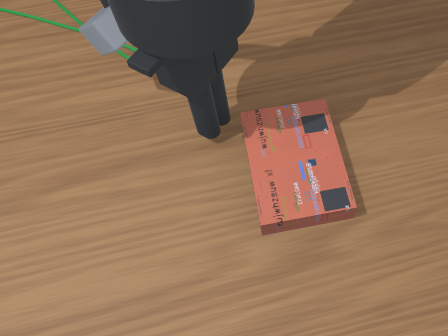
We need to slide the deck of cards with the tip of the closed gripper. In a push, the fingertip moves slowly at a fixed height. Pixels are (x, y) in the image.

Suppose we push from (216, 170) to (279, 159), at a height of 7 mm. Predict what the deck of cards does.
It slides, and turns clockwise by about 20° (seen from above).
